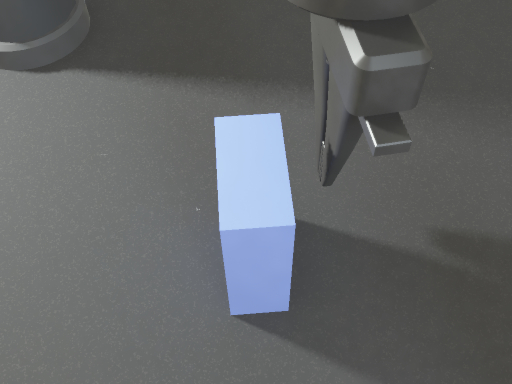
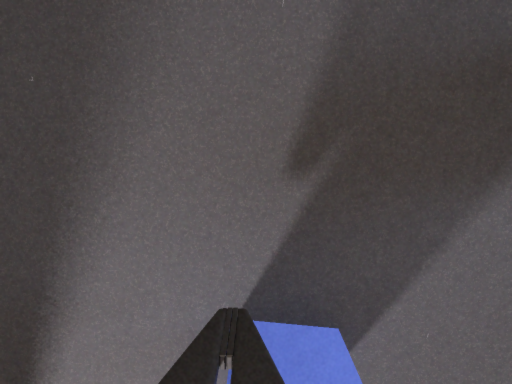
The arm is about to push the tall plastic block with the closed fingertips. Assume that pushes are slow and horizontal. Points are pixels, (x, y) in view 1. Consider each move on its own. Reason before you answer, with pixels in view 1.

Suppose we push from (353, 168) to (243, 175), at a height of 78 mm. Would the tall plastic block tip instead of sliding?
Center of mass: (253, 220)
The push is 78 mm up, and the edge of the base is 15 mm past the center of mass.
Tipping takes table friction over about 0.2, and most tables have more.
Answer: Yes

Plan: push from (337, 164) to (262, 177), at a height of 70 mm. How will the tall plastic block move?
Center of mass: (253, 220)
The push is 70 mm up, and the edge of the base is 16 mm past the center of mass.
Tipping takes table friction over about 0.2, and most tables have more.
Answer: It starts to tip over.
